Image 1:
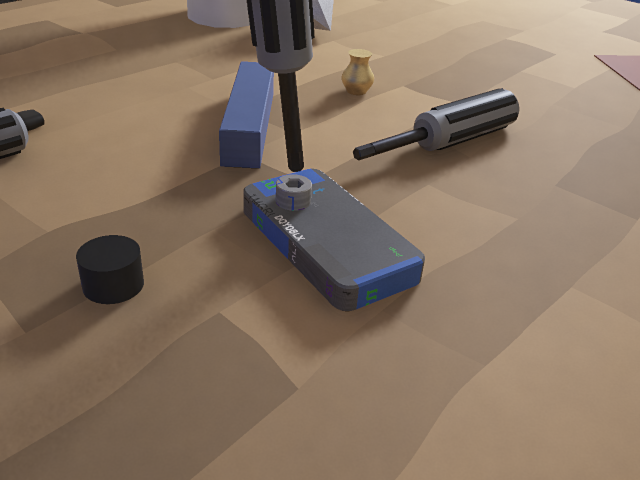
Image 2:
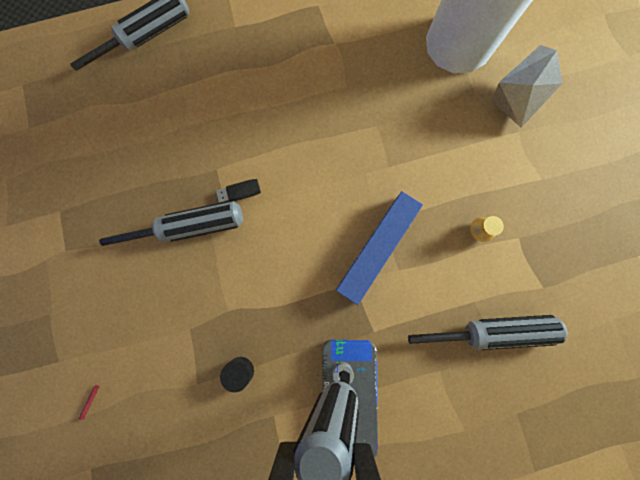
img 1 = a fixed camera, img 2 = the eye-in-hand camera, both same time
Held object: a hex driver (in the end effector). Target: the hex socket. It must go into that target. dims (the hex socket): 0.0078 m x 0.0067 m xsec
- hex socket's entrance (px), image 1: (294, 182)
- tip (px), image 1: (296, 168)
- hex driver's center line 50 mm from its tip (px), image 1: (285, 60)
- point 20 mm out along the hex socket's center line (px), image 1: (295, 141)
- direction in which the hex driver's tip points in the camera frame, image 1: [0.06, 0.77, 0.63]
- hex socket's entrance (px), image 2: (343, 375)
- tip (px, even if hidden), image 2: (346, 375)
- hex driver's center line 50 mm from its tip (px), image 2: (339, 400)
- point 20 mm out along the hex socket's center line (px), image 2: (344, 384)
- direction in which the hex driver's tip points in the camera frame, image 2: [0.16, 0.14, 0.98]
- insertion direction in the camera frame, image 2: [0.02, 0.14, 0.99]
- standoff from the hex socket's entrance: 5.9 mm
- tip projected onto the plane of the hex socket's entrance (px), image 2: (345, 373)
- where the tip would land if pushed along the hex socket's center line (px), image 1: (295, 180)
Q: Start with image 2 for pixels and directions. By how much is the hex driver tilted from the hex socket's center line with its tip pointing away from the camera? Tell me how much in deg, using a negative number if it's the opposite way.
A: 2
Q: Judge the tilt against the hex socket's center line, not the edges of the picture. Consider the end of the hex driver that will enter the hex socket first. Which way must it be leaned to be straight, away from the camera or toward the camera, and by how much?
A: Toward the camera, 2°
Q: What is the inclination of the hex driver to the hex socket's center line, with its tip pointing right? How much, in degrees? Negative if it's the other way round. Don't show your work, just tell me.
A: 8
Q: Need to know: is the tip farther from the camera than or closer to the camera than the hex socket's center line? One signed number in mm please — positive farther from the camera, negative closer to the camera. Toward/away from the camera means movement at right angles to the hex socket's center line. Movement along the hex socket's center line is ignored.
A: -1.2
